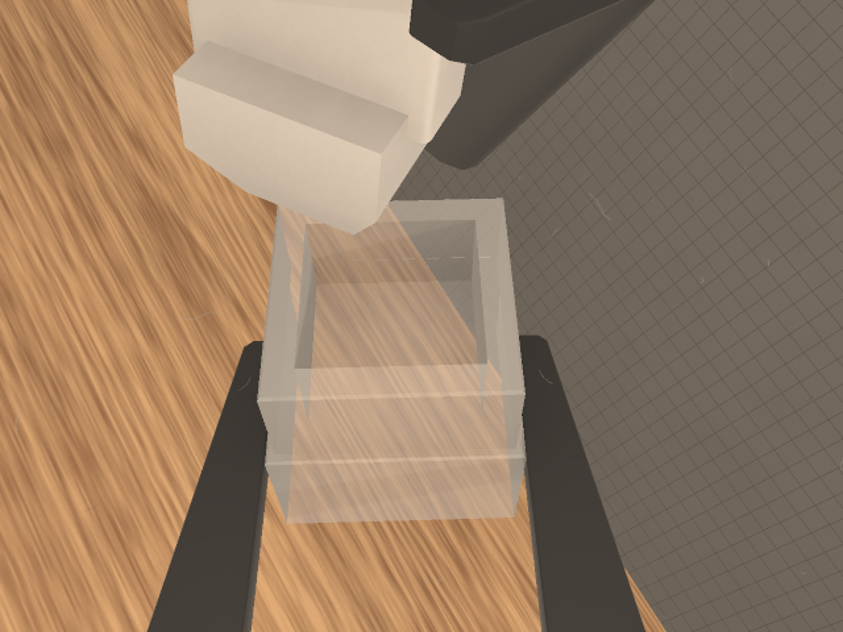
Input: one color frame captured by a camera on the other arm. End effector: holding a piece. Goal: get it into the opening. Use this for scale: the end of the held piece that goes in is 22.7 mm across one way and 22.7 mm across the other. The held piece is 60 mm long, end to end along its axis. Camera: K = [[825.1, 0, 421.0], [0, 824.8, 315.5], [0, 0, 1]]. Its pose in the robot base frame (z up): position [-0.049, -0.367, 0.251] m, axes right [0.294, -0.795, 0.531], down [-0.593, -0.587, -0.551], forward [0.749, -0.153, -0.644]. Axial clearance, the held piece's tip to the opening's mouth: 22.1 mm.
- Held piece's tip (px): (326, 175)
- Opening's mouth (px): (390, 289)
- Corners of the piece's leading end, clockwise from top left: (302, 121), (403, 159), (353, 235), (245, 191)
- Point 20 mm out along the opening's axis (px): (384, 191)
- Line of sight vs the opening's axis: 37°
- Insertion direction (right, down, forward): [0.01, 0.58, 0.81]
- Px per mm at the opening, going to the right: 7.0
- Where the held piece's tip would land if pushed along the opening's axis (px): (342, 286)
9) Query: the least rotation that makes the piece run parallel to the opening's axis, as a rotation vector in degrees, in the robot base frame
[-6, -3, 0]
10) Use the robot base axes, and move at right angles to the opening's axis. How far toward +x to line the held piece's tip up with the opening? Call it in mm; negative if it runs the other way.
1.4
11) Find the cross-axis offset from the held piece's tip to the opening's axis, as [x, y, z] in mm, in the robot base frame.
[1.4, -5.7, 3.7]
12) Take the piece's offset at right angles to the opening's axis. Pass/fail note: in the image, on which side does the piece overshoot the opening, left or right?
Left
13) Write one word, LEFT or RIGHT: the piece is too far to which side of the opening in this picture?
LEFT
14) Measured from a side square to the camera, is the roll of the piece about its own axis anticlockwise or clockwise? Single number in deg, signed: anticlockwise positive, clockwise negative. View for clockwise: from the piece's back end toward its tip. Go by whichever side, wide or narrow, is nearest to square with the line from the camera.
-27
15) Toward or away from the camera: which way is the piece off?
Away from the camera
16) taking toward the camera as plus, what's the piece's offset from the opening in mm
-1.5 mm
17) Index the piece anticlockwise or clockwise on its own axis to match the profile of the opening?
Anticlockwise
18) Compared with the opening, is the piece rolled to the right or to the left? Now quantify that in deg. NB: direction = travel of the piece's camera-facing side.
Left, 25°
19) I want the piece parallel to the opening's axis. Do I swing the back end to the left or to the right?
Left
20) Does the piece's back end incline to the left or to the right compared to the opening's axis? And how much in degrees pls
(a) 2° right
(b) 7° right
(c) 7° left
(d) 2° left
b
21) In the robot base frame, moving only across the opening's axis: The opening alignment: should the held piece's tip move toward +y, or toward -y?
-y
